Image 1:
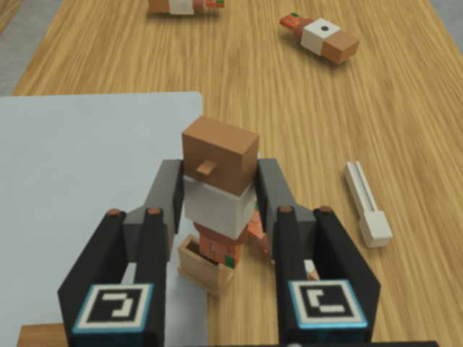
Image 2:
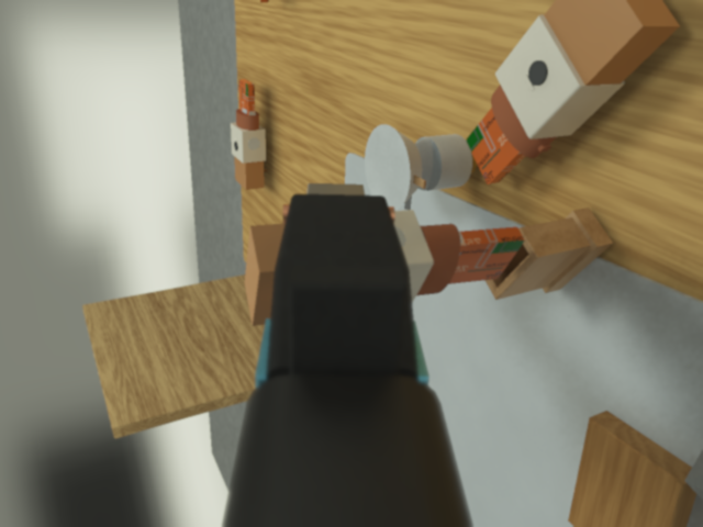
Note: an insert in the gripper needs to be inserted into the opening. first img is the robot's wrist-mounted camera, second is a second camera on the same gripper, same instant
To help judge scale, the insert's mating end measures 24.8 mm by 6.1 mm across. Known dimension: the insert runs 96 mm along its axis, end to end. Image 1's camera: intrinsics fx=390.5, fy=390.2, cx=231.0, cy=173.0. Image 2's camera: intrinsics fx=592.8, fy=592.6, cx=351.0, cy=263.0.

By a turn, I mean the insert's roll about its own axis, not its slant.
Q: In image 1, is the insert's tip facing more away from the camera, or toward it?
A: away

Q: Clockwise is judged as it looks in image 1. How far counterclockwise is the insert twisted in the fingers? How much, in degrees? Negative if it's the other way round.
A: -30

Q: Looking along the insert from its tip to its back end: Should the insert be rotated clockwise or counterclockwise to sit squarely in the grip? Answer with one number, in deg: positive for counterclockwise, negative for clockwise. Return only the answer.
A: -30
